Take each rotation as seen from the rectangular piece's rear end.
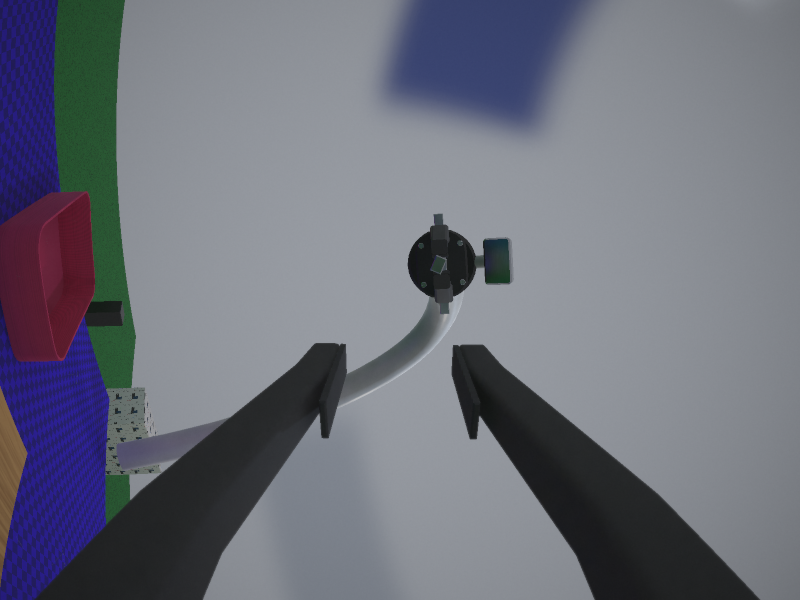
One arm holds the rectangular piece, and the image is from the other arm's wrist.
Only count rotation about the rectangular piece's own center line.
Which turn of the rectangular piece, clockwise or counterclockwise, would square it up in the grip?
Clockwise
